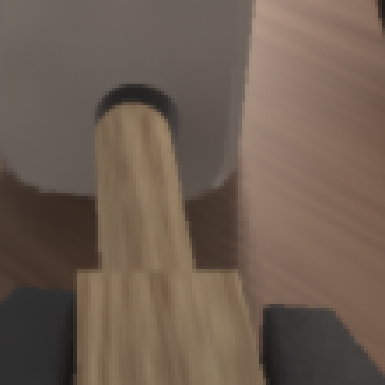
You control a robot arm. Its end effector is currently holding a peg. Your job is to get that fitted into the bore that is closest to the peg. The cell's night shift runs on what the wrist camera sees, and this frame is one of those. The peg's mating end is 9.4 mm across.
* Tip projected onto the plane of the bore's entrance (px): [135, 106]

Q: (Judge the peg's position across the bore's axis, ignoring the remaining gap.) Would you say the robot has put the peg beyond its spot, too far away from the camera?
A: No

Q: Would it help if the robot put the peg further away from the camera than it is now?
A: Yes

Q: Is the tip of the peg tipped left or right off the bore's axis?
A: Left
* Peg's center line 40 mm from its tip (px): [156, 351]
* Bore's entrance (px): [137, 120]

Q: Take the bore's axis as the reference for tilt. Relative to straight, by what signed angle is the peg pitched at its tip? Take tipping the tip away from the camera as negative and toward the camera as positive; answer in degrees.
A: -8°

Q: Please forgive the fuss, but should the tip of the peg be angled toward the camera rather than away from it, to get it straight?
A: Yes
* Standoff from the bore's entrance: 7 mm
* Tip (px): [132, 138]
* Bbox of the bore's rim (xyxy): [94, 83, 180, 156]
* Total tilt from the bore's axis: 10°
